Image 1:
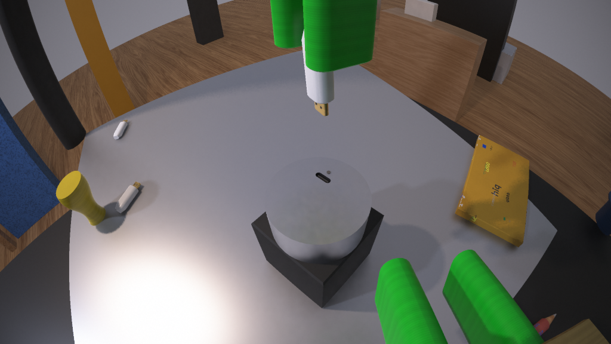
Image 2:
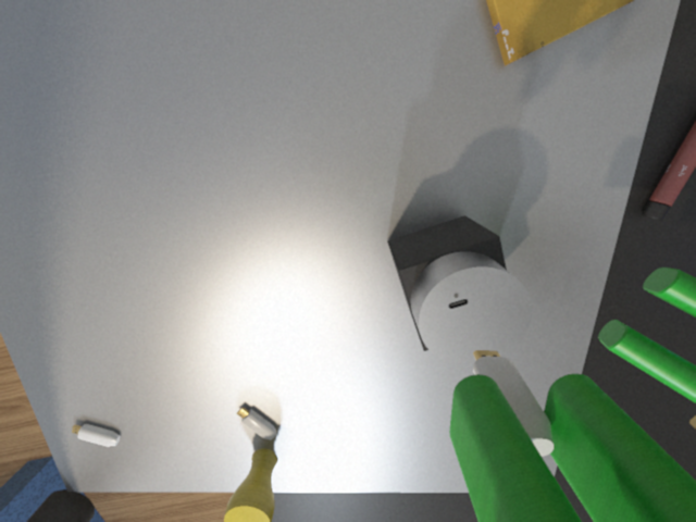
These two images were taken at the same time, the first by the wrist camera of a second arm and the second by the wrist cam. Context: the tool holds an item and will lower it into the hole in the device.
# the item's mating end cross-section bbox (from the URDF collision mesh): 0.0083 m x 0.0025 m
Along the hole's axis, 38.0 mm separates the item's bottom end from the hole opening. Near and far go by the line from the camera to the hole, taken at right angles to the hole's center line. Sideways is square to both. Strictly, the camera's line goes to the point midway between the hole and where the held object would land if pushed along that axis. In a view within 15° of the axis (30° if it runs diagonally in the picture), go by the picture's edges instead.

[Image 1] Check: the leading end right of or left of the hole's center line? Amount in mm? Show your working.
Leading end at (321, 111), hole at (323, 177)
Gap along the axis ≈ 38.0 mm
Pushed straight in, it lands at (321, 173)
Its miss has a component of 1.3 px left
Scale that way ≈ 2.0 px/mm
Offset = 1.3 / 2.0 = 0.6 mm
=> Left, 0.6 mm

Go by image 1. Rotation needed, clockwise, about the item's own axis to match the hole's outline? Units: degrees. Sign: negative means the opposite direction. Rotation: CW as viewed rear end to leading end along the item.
-18

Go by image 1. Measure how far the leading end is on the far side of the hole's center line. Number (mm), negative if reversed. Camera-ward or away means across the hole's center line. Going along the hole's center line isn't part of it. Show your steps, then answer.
Image 1: leading end at (321, 111), hole at (323, 177)
Image 2: leading end at (485, 353), hole at (458, 303)
Let g be the gap along the axis, d the offset away from image 1's camera, and s the offset to the right in image 1
s ≈ -0.6 mm
In image 1 it looks 26.5 mm out along the axis: 0.65 g + 0.76 d = 26.5
In image 2 it looks 18.1 mm out along the axis: 0.53 g - 0.78 d - 0.34 s = 18.1
Solving: g = 37.7 mm, d = 2.7 mm
=> 2.7
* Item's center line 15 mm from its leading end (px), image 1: (319, 78)
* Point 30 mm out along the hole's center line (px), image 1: (323, 130)
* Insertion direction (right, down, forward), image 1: [0.04, 0.66, 0.75]
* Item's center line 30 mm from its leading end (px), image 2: (523, 426)
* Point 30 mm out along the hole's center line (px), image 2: (483, 341)
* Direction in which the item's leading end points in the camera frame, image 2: [0.07, -0.35, 0.93]
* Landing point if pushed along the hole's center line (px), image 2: (452, 302)
